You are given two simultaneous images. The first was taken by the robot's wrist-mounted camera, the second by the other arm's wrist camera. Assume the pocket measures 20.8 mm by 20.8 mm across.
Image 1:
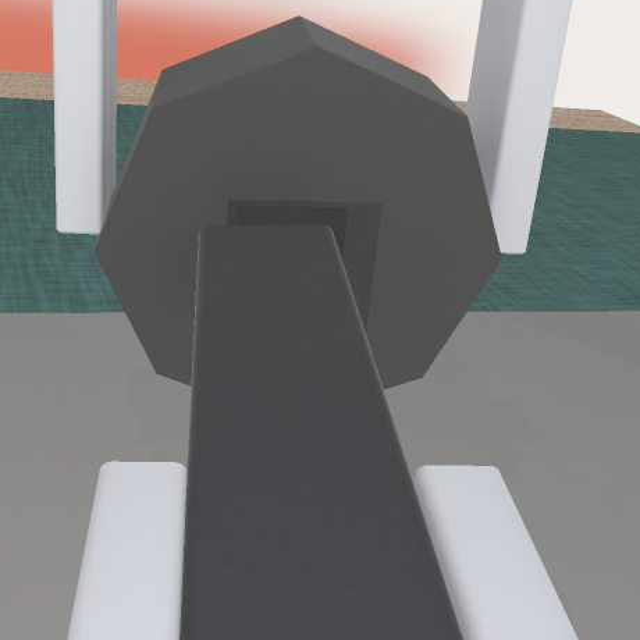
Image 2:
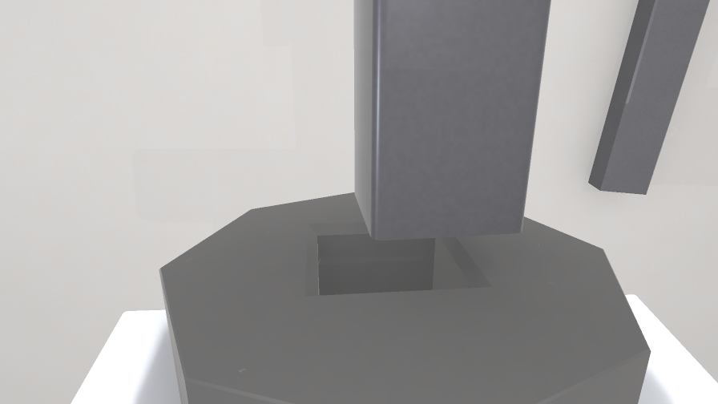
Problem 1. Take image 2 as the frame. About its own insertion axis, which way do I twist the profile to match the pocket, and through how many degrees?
Clockwise, through 2 degrees.

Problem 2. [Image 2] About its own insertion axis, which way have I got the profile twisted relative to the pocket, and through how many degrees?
Counterclockwise, through 2 degrees.

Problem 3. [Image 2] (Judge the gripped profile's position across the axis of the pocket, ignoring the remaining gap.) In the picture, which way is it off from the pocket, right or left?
right

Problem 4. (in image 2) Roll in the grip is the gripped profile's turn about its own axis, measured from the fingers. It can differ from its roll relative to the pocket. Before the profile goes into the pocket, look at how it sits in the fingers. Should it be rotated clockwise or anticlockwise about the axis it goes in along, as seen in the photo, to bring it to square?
It should be rotated clockwise.

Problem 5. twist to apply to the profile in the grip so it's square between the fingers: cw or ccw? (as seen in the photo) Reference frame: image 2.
cw
